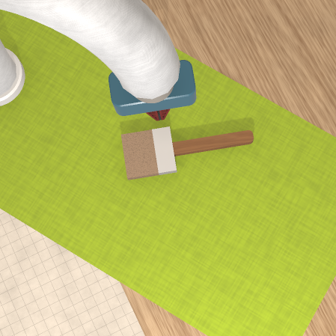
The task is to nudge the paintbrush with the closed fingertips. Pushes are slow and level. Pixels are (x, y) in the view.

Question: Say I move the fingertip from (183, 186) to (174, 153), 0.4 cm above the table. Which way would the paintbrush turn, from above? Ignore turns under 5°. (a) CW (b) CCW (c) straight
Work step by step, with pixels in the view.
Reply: In the view, it goes mostly up.
The center of mass is at (171, 149).
The push's line passes through the center of mass.
Pushing up, through the center of mass, slides it with almost no turn.
Answer: c
